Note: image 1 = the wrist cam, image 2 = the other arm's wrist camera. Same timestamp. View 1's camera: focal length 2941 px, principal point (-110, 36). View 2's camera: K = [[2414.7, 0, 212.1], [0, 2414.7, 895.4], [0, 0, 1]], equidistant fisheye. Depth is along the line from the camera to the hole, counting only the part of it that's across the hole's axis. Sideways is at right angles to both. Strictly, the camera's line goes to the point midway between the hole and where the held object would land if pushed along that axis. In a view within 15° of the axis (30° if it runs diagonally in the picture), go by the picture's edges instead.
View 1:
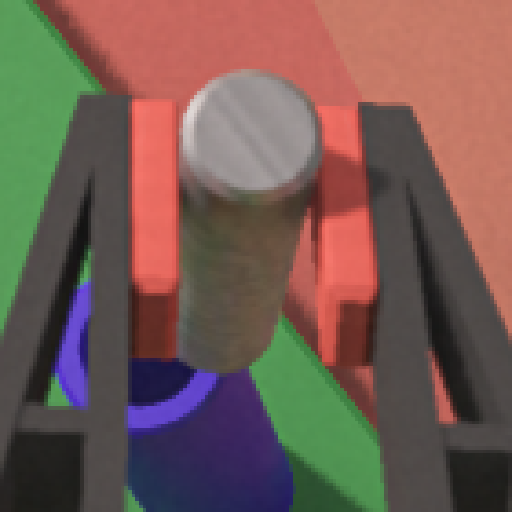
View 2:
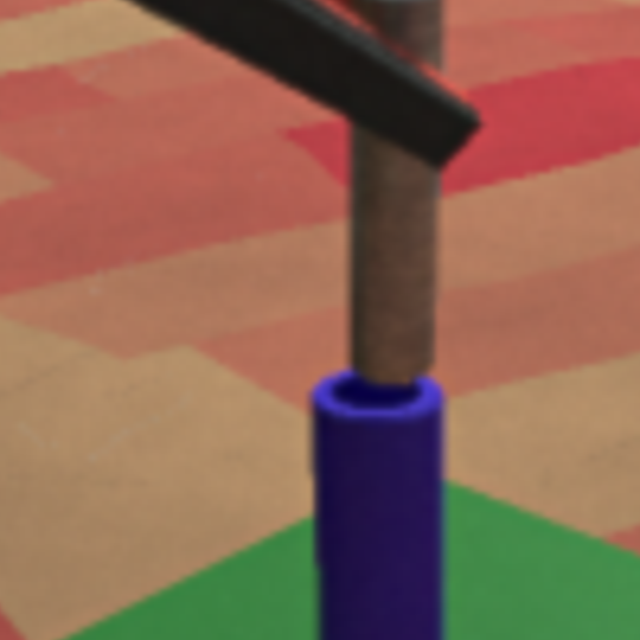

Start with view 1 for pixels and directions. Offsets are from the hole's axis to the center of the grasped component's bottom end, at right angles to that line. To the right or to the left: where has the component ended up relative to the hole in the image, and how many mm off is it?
To the right, 5 mm
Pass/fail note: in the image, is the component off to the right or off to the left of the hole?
Off to the right
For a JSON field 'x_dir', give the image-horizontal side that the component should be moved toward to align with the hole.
left
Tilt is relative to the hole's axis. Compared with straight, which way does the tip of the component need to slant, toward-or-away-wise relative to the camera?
Toward the camera
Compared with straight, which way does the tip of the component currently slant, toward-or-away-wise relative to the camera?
Away from the camera
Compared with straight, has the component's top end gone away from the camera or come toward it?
Toward
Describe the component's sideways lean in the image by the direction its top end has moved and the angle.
Right, 9°
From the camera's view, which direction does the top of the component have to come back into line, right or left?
Left
